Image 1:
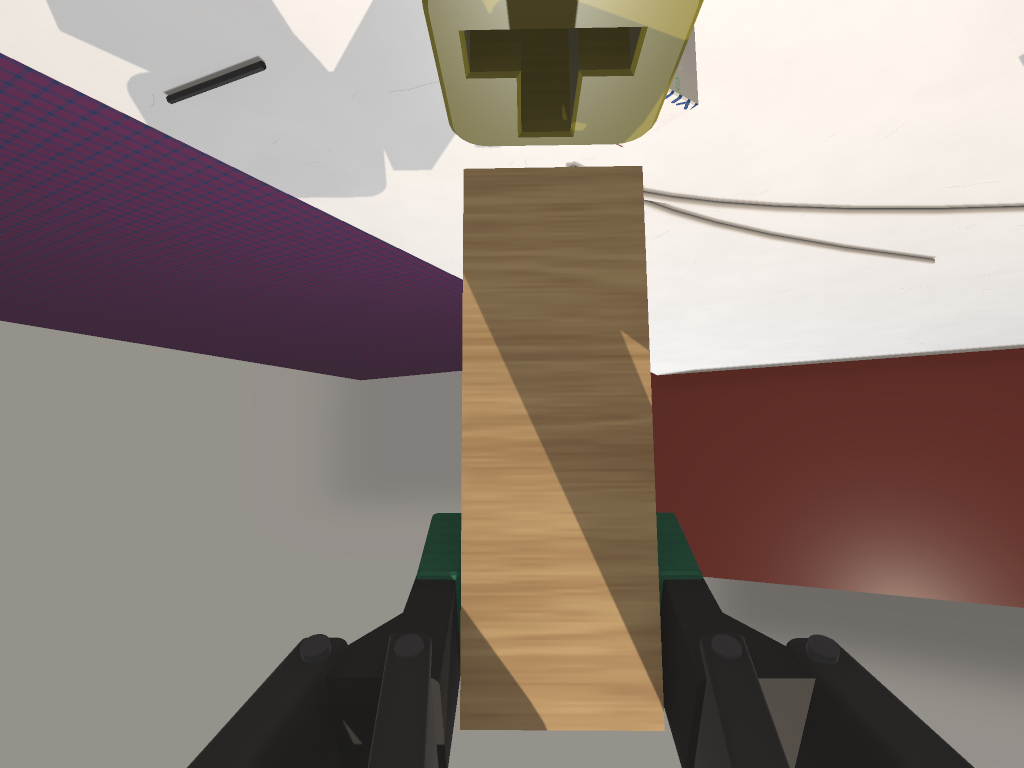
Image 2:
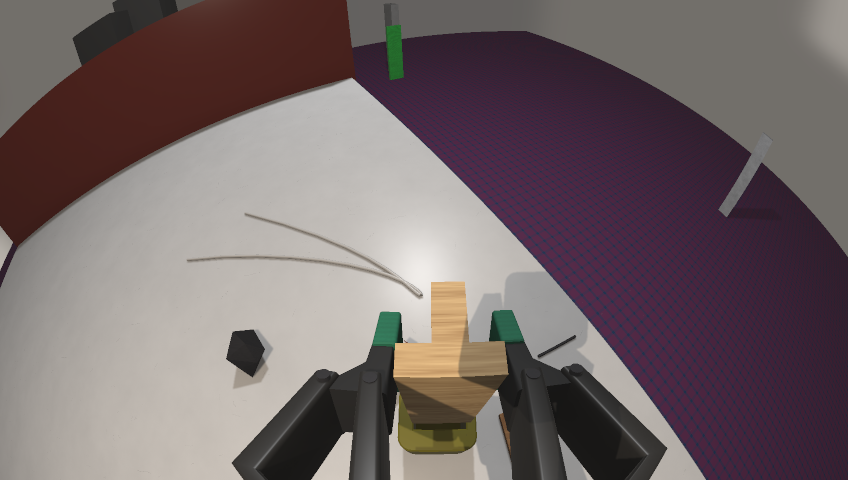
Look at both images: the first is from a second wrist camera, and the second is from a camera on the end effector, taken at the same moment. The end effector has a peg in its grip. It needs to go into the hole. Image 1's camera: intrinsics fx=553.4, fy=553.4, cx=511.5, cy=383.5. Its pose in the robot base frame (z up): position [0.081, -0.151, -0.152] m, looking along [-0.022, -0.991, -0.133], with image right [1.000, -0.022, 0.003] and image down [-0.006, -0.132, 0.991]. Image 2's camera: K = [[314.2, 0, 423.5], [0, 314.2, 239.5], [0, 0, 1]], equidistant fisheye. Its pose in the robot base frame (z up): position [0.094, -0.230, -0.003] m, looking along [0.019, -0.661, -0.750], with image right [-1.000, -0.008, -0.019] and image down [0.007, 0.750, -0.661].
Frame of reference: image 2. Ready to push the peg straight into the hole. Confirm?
Yes. It's lined up and straight, so slide it straight in.
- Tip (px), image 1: (548, 207)
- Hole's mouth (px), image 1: (548, 90)
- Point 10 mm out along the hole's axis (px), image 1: (549, 127)
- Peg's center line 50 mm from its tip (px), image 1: (551, 413)
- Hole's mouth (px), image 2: (439, 405)
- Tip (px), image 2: (441, 396)
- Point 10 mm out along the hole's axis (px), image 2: (439, 402)
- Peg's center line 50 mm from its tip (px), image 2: (443, 375)
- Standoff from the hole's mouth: 30.7 mm
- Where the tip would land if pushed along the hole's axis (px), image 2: (440, 404)
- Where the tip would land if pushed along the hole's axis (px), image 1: (547, 90)
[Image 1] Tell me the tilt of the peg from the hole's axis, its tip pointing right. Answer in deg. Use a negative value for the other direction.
-0.2
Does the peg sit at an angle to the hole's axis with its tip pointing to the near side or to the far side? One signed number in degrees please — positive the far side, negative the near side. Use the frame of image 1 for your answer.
0.0
